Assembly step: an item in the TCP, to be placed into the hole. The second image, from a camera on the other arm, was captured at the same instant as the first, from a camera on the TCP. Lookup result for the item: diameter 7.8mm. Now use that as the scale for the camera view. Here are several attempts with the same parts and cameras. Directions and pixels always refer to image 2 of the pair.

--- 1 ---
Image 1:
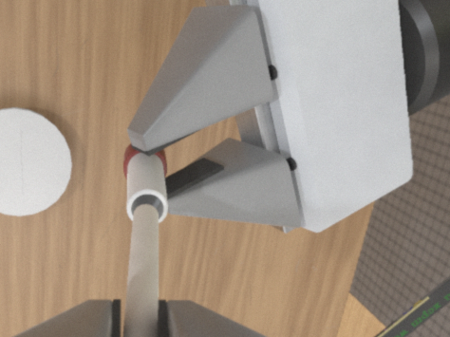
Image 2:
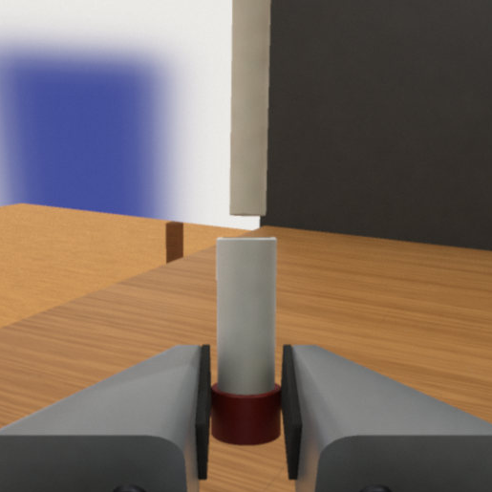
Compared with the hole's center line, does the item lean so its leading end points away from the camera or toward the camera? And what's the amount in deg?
Toward, 2.2°

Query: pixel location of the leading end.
[247, 215]

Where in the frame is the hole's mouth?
[246, 237]

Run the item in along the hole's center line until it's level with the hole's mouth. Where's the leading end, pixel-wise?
[247, 237]

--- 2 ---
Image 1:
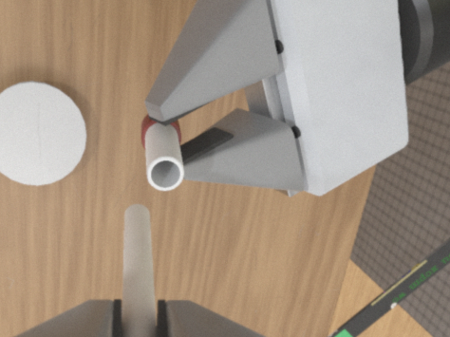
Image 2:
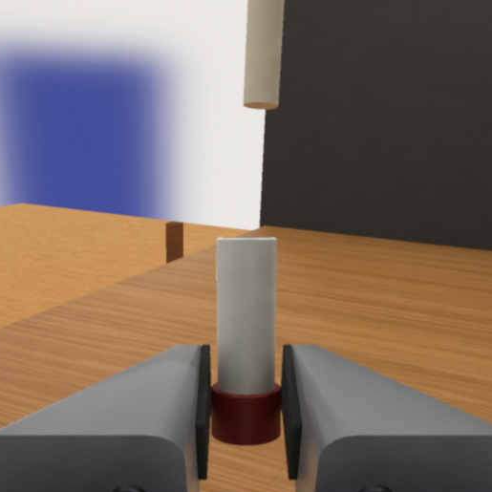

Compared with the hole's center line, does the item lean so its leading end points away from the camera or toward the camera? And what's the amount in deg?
Away, 0.8°

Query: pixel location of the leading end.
[260, 105]

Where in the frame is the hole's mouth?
[246, 237]

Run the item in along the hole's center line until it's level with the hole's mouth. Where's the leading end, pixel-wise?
[259, 237]

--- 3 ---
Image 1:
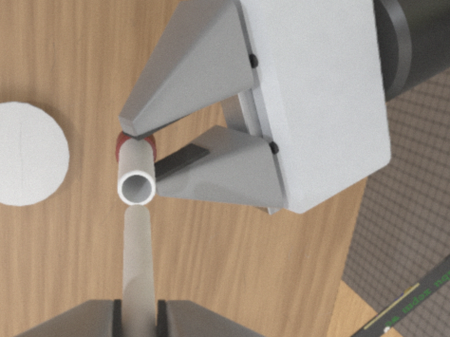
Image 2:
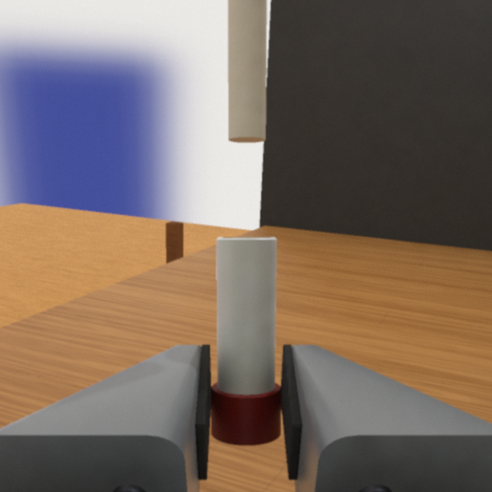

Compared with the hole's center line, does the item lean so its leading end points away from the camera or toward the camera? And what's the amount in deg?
0.0°

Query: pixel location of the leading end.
[246, 140]

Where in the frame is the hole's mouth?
[246, 237]

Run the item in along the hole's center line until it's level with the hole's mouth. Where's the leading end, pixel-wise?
[246, 237]

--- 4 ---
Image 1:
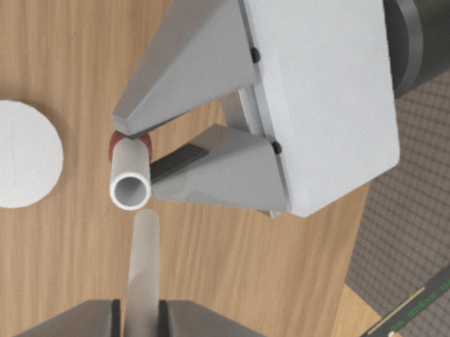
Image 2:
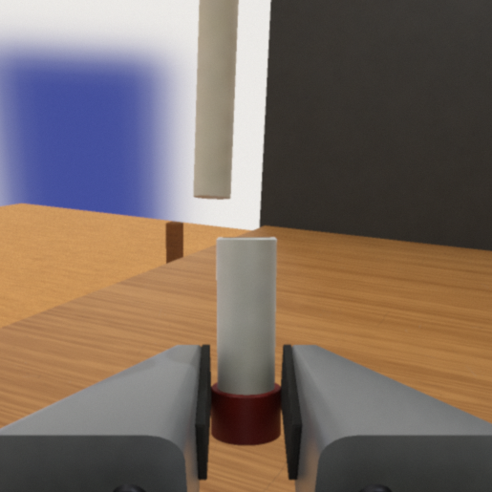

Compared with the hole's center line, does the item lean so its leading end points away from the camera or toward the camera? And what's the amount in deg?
Toward, 1.9°

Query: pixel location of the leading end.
[211, 197]

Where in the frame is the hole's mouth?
[246, 237]

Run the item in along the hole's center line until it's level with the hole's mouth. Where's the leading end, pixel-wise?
[212, 237]

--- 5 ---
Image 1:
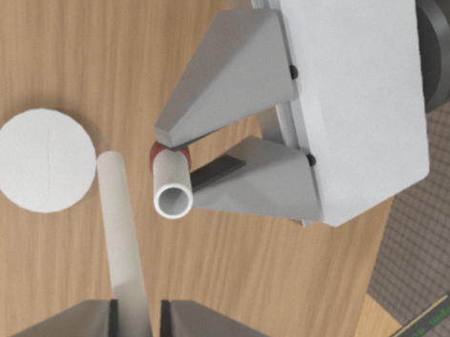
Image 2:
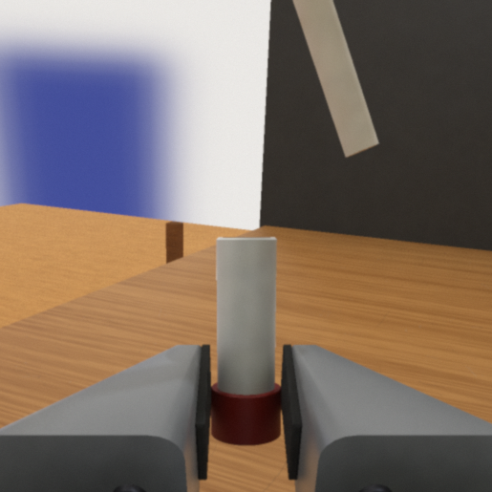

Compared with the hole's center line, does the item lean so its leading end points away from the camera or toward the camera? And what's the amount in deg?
Away, 3.8°

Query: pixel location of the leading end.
[362, 150]

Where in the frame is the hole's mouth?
[246, 237]

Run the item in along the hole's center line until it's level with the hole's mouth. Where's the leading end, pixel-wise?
[358, 237]

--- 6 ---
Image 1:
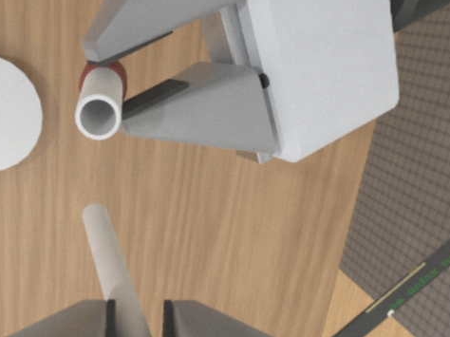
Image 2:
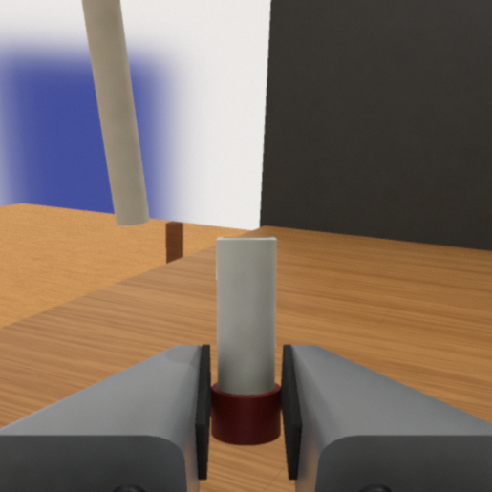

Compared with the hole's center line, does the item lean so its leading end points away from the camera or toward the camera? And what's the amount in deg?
Away, 9.9°

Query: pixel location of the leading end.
[133, 222]

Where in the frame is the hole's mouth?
[246, 237]

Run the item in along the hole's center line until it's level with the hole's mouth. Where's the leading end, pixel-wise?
[133, 237]
